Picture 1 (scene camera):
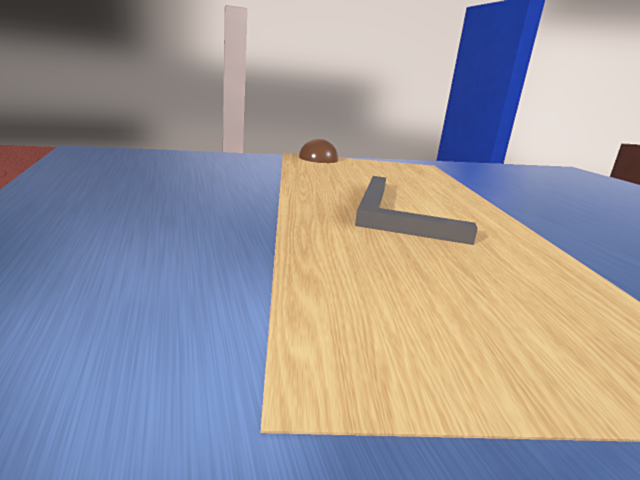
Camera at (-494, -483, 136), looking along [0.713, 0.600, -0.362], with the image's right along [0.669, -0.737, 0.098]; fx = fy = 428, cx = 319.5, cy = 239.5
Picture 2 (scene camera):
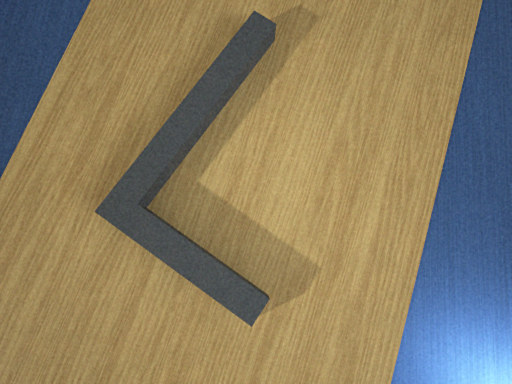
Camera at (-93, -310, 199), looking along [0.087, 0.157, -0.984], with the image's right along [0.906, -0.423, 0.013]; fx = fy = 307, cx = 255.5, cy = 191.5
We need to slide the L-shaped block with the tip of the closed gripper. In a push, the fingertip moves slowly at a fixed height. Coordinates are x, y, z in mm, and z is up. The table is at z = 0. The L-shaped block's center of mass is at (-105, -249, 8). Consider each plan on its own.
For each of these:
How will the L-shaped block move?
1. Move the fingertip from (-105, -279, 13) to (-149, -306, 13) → It slides, and turns clockwise by about 10° (seen from above).
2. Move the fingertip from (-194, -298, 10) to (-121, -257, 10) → It slides along with almost no turn.
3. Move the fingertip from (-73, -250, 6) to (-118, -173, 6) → It slides, and turns counterclockwise by about 30° (seen from above).
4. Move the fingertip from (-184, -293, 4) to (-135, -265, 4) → It slides along with almost no turn.
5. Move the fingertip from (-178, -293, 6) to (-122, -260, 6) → It slides along with almost no turn.
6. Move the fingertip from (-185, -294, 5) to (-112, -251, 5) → It slides along with almost no turn.
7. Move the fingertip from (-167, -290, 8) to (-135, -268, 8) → It slides along with almost no turn.
